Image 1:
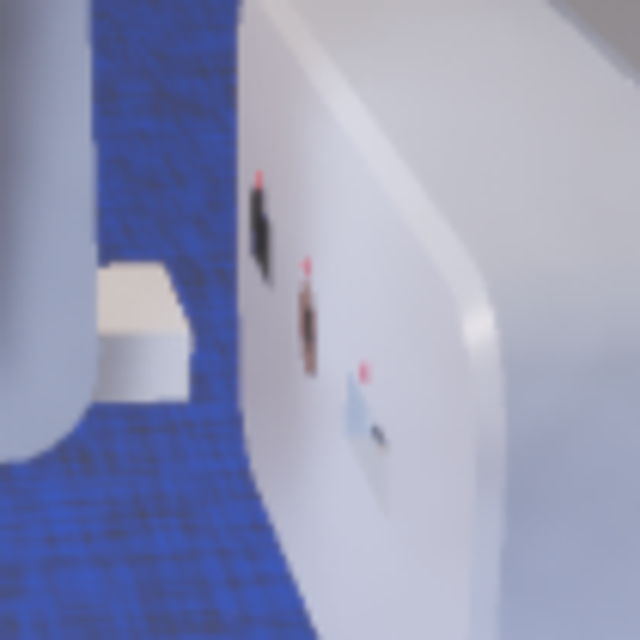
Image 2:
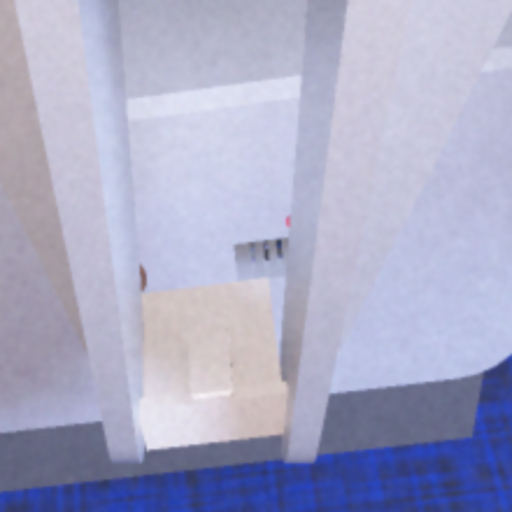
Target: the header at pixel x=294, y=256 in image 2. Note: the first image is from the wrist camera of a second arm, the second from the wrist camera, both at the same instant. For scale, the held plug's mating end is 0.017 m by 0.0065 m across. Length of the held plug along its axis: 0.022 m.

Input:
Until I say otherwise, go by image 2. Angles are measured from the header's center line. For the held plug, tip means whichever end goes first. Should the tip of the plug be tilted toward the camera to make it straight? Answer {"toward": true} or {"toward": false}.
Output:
{"toward": true}
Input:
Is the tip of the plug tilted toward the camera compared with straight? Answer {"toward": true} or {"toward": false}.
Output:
{"toward": false}
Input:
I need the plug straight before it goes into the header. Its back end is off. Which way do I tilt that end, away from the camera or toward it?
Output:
Away from the camera.
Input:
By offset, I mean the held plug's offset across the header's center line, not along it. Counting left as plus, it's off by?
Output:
13.1 mm
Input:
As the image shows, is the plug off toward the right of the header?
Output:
No
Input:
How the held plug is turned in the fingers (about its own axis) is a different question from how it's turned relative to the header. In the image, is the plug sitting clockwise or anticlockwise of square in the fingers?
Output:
anticlockwise
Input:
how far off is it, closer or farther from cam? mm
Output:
closer, 6.5 mm
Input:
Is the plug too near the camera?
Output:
Yes
